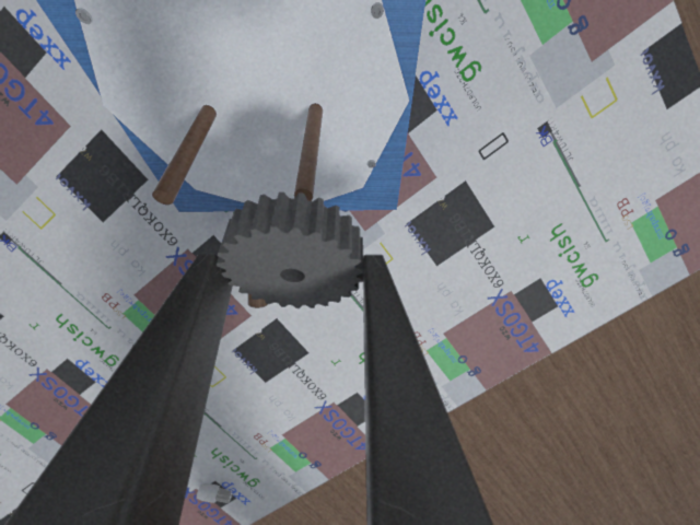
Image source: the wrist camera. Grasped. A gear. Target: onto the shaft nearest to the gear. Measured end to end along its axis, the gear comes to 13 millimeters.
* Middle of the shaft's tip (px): (303, 196)
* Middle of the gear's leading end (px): (297, 243)
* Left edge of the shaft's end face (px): (293, 194)
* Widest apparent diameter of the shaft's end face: 20 px
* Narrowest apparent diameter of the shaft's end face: 14 px
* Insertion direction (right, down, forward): [0.00, -0.81, 0.58]
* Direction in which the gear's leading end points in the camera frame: [0.00, -0.81, 0.58]
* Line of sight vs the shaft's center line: 42 deg

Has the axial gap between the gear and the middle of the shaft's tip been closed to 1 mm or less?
No
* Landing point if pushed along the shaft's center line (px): (303, 196)
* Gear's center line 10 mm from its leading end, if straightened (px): (293, 267)
